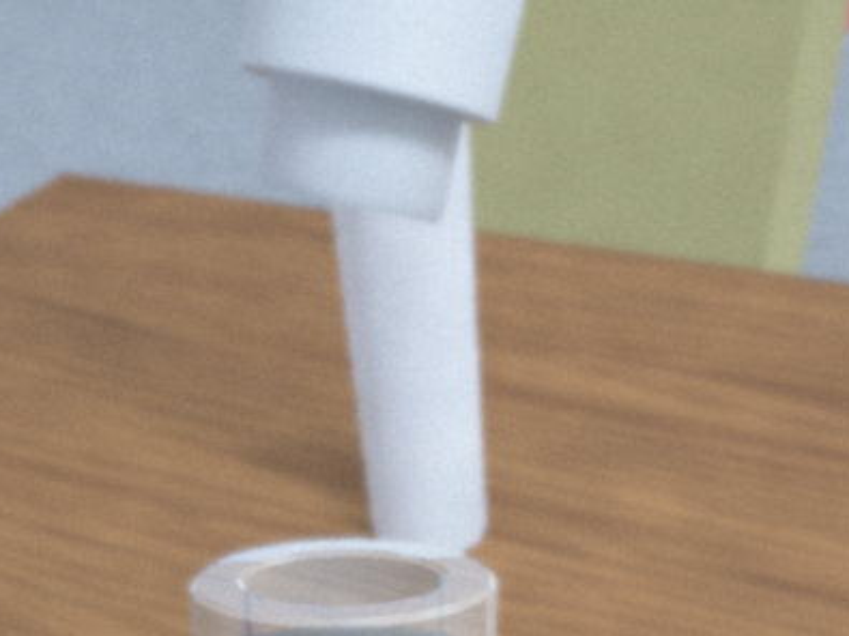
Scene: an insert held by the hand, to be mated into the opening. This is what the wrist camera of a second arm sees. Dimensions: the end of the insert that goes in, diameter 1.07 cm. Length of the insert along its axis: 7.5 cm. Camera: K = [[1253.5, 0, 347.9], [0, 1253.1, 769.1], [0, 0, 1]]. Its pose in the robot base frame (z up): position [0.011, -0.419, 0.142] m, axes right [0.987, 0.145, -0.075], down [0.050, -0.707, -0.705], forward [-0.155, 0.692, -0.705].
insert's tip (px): (348, 204)
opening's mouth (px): (343, 574)
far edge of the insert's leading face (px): (348, 204)
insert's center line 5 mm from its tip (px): (366, 106)
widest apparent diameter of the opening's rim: 199 px
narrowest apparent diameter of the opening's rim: 53 px
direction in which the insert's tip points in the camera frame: [-0.19, 0.89, 0.41]
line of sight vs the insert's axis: 90°
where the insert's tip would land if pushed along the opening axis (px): (354, 562)
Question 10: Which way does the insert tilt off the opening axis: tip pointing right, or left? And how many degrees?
12° left
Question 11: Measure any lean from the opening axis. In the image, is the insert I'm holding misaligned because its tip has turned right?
No
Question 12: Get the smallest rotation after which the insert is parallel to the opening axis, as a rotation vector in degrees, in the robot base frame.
[2, -11, 4]
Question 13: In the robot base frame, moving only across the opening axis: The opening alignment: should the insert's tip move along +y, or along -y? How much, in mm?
2.7 mm -y
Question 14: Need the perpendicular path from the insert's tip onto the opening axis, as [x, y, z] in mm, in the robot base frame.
[-0.2, -2.7, 1.0]
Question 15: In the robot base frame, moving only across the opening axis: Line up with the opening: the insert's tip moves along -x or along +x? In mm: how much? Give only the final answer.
0.2 mm -x
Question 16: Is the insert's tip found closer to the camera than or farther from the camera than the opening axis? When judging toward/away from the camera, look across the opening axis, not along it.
farther
